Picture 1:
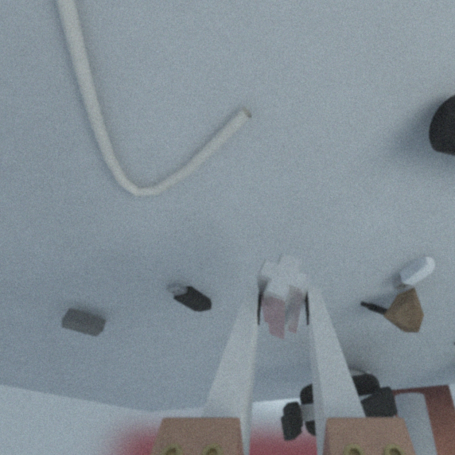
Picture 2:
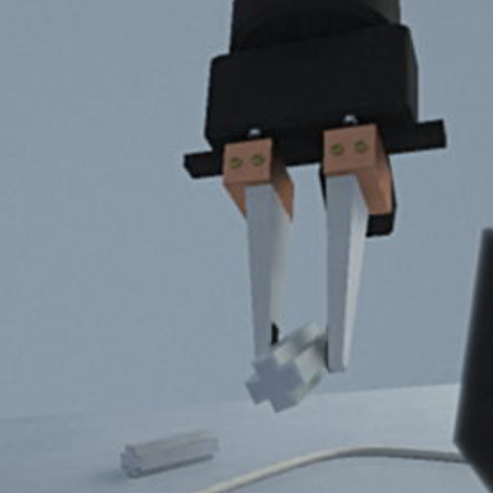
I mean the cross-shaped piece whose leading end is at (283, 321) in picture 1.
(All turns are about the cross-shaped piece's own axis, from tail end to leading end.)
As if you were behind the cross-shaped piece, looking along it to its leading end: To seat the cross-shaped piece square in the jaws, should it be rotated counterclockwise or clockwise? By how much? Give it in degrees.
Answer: Counterclockwise, 21 degrees

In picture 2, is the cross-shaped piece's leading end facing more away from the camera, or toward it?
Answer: Toward
